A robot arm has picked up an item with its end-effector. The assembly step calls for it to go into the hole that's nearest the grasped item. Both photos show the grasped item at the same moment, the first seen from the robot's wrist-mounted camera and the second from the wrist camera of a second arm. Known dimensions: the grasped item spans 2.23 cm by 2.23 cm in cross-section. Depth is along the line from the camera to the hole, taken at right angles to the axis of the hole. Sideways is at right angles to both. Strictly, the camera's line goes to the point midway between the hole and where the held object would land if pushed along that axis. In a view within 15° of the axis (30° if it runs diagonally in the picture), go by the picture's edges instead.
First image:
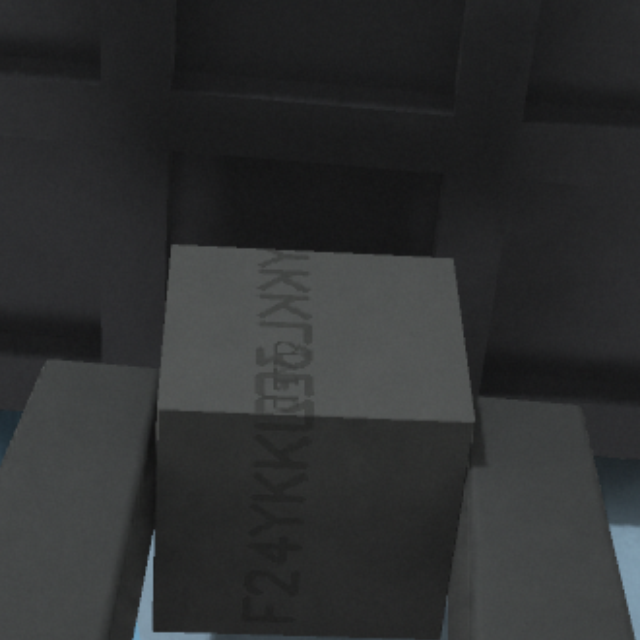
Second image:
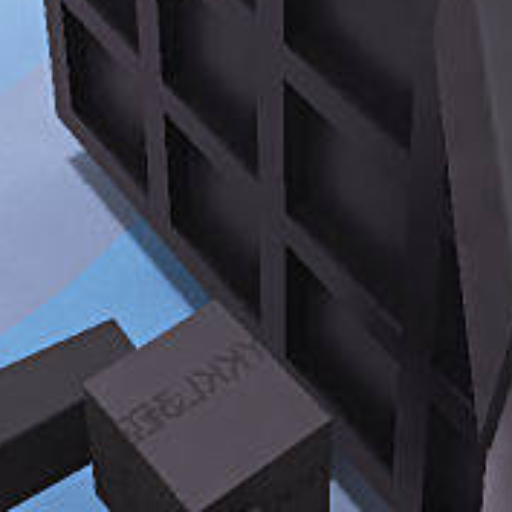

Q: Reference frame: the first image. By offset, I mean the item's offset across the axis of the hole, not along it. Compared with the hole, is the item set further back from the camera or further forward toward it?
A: Further back
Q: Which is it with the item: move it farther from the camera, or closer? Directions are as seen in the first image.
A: Move it closer to the camera, 0.9 mm.
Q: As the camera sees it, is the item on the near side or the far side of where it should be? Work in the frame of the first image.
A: the far side
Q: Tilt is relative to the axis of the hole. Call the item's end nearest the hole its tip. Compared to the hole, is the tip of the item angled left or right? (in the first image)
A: Left.
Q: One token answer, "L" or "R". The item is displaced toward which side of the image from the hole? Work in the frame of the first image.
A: R
